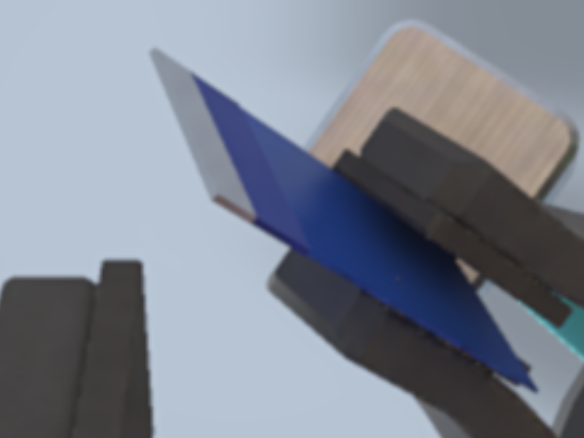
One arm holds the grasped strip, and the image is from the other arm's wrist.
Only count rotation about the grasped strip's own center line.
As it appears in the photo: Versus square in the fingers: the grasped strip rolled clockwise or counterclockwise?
clockwise

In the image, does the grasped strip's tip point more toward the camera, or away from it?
toward

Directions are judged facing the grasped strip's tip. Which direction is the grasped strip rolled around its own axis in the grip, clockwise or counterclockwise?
clockwise

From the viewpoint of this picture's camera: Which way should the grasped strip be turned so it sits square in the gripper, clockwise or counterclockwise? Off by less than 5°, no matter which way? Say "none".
counterclockwise

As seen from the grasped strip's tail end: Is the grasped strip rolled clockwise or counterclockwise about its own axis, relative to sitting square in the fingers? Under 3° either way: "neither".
counterclockwise
